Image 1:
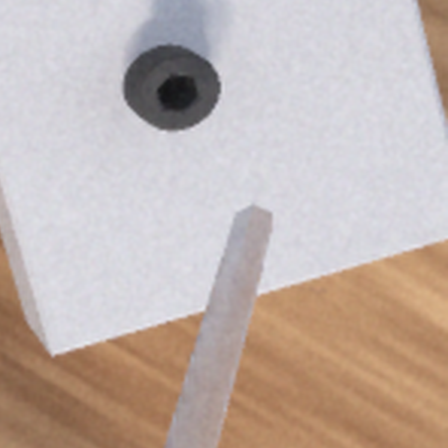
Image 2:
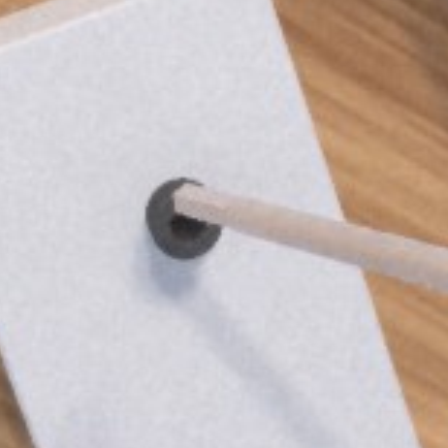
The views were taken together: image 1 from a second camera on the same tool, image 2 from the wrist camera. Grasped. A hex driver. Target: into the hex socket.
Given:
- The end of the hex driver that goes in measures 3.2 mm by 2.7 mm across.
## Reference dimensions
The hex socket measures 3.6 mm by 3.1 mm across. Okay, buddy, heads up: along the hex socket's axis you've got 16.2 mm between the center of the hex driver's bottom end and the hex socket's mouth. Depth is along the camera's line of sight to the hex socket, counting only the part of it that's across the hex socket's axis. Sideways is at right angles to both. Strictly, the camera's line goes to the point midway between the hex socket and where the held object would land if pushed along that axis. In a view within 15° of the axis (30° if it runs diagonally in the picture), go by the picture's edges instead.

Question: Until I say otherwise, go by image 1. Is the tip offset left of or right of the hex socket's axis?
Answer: Right
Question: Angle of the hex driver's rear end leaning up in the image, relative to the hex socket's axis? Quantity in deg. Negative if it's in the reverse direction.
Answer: -9
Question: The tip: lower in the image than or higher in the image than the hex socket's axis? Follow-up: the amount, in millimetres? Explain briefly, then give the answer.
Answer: Tip at (253,221), hex socket at (178,93)
Gap along the axis ≈ 16.2 mm
Pushed straight in, it lands at (200,178)
Its miss has a component of 84.8 px down in the image
Scale that way ≈ 11.15 px/mm
Offset = 84.8 / 11.15 = 7.6 mm
So: 7.6 mm lower
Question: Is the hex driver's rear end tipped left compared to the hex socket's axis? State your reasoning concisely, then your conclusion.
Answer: Tip at (253,221)
30 mm back along its center line: (213,364)
If it were straight, that would be at (377,321)
The difference has a component of 143.6 px left
At about 14.93 px/mm, that's 143.6 / 14.93 = 9.6 mm
Its rear end leans asin(9.6 / 30) = 19° that way, so its tip points right
So: Yes
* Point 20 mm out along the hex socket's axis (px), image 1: (243,139)
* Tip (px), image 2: (186,199)
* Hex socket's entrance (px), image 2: (187,226)
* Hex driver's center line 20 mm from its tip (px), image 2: (299,230)
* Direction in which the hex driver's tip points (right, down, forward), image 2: [-0.58, 0.01, 0.81]
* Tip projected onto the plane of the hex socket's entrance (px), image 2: (161,151)
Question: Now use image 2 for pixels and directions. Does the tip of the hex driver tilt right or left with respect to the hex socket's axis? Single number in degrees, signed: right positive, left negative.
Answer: -21
